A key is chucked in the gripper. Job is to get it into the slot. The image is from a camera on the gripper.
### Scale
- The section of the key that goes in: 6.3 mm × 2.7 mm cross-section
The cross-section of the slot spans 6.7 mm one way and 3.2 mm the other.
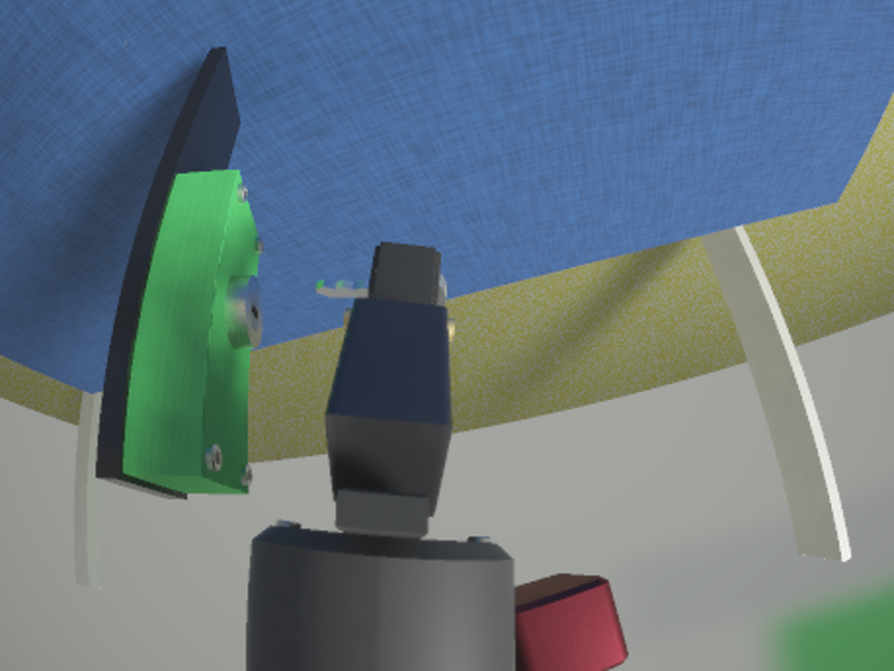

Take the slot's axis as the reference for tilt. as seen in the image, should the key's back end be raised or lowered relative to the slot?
it should be raised.

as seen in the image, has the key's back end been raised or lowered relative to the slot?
it's been lowered.

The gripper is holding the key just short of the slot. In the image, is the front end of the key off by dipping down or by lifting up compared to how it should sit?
up

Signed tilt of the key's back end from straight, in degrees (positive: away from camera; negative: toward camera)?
-17.7°

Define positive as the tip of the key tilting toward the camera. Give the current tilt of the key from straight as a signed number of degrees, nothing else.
-17.7

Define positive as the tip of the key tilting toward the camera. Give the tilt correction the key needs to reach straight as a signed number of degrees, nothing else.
17.7

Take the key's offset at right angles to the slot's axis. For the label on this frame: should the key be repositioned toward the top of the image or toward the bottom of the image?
Bottom
